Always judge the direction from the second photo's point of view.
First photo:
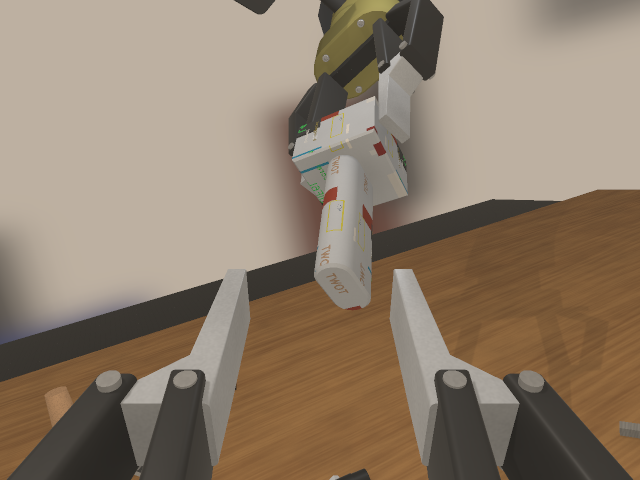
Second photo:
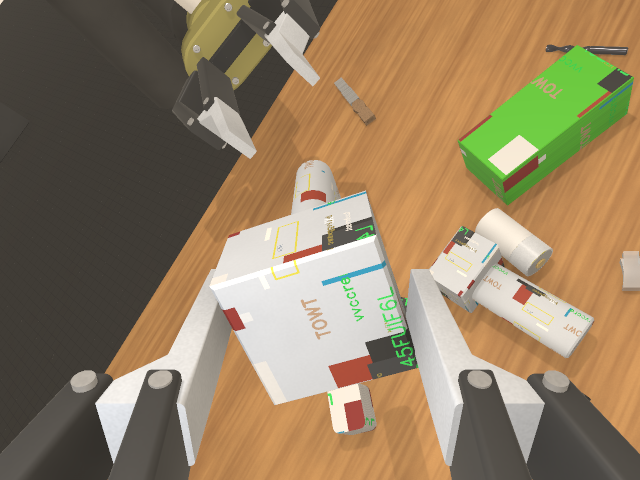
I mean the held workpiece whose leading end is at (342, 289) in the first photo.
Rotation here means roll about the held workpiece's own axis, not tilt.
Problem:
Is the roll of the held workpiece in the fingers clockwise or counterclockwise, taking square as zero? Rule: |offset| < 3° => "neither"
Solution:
Counterclockwise

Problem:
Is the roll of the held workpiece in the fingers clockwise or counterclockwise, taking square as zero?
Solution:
Counterclockwise
